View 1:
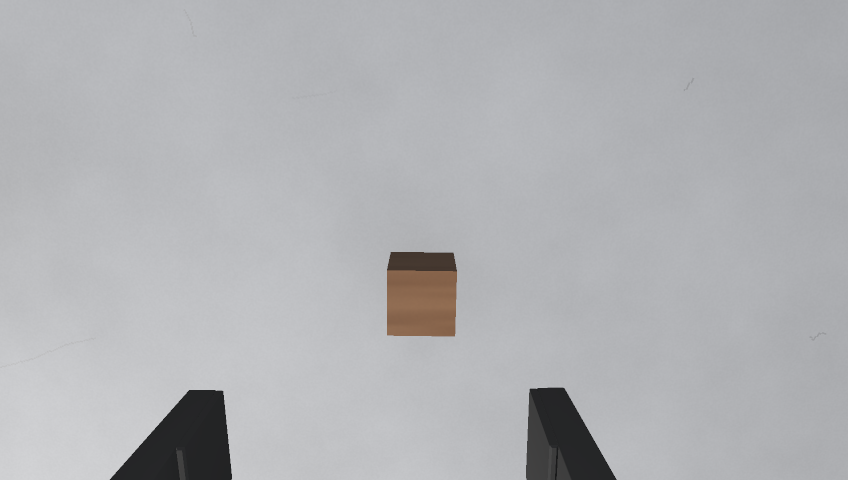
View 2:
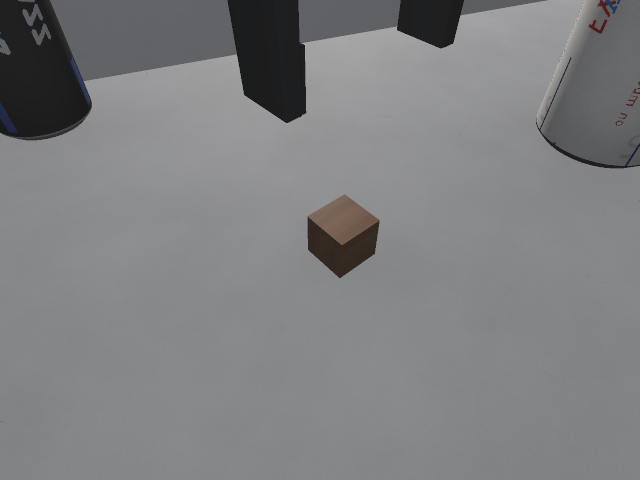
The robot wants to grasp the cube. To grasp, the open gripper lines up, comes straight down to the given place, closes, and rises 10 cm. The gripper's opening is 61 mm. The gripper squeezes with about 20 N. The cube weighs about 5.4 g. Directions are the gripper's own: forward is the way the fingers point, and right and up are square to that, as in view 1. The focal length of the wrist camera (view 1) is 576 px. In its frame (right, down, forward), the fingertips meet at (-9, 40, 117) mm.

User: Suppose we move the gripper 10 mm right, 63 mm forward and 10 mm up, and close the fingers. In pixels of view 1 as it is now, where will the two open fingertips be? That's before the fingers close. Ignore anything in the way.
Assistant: (325, 287) and (525, 285)

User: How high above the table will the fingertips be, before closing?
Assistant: 16 mm

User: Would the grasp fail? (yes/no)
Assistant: no

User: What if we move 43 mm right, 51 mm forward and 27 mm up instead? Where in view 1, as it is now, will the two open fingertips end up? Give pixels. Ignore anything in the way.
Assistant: (435, 241) and (655, 240)

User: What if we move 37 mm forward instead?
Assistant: (274, 355) and (503, 354)

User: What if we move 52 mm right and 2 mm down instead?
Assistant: (480, 441) and (778, 440)

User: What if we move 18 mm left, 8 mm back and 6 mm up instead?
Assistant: (117, 430) and (442, 428)

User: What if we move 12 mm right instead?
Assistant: (288, 434) and (587, 432)

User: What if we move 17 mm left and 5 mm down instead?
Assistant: (149, 456) and (445, 454)
